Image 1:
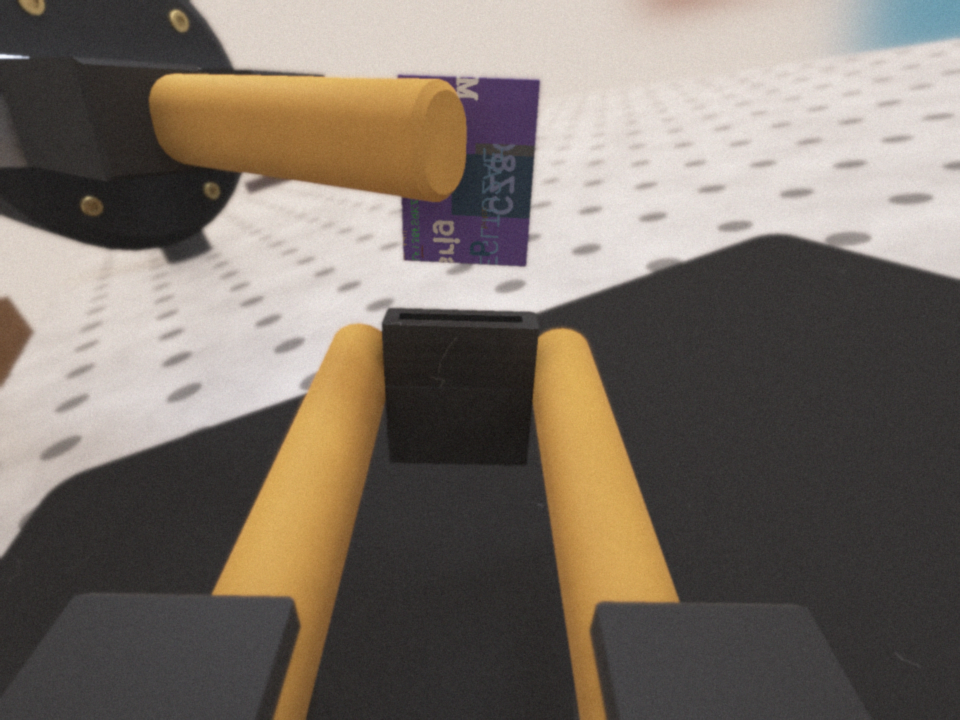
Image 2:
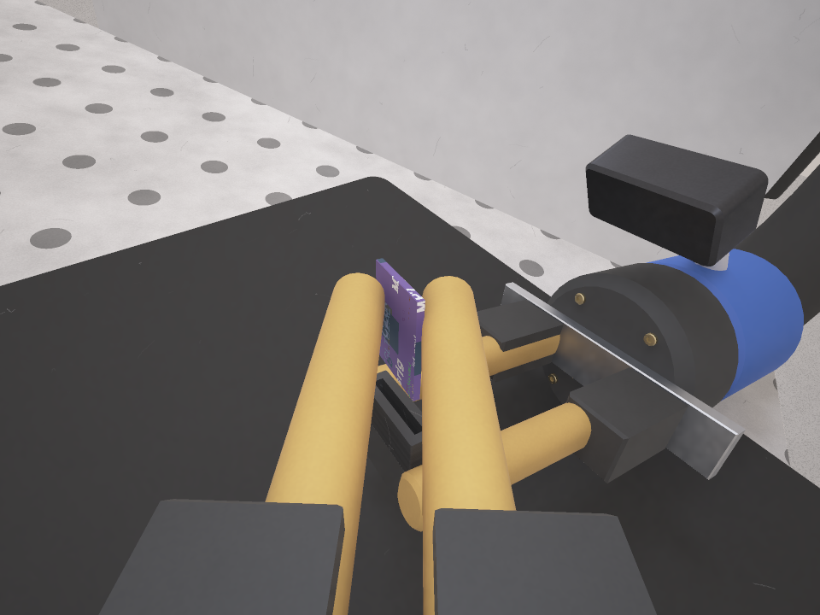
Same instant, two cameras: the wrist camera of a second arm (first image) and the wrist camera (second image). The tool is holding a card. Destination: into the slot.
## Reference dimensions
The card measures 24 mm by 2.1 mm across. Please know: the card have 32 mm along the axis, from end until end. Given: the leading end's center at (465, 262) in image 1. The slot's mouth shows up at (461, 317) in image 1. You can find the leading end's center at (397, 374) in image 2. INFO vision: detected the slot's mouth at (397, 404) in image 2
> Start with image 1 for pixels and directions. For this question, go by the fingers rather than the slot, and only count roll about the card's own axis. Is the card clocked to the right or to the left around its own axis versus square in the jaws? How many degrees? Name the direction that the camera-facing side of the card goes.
right, 28.3 degrees
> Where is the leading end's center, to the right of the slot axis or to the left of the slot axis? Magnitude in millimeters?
right, 0.6 mm
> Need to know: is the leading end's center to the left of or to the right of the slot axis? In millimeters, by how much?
right, 0.6 mm
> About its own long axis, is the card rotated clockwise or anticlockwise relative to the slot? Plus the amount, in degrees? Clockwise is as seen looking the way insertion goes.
clockwise, 4.1 degrees
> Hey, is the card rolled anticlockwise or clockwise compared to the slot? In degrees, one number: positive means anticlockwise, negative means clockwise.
-4.1
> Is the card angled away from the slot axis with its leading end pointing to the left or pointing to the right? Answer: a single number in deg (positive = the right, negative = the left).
0.0
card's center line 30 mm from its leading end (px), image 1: (468, 90)
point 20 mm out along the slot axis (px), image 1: (462, 219)
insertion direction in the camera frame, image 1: [-0.03, 0.89, 0.45]
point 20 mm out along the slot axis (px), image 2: (398, 352)
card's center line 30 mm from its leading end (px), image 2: (398, 284)
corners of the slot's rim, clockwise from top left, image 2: (373, 381), (382, 378), (424, 430), (414, 434)
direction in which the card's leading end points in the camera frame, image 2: [-0.03, 0.84, 0.54]
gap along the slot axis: 11.6 mm
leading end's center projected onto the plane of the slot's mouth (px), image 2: (396, 403)
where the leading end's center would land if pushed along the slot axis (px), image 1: (463, 317)
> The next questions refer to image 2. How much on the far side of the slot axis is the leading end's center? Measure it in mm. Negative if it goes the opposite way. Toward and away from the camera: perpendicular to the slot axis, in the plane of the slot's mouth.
0.5
